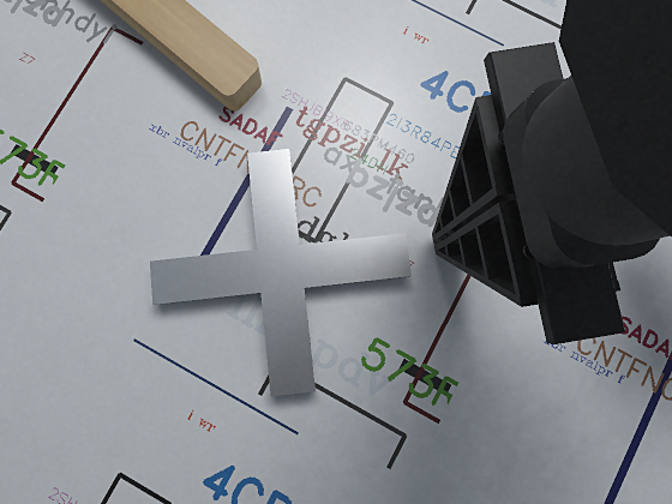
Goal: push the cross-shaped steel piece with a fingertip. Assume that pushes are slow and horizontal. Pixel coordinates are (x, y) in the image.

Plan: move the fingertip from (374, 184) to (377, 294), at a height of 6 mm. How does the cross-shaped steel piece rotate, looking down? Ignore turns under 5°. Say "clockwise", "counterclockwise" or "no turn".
clockwise
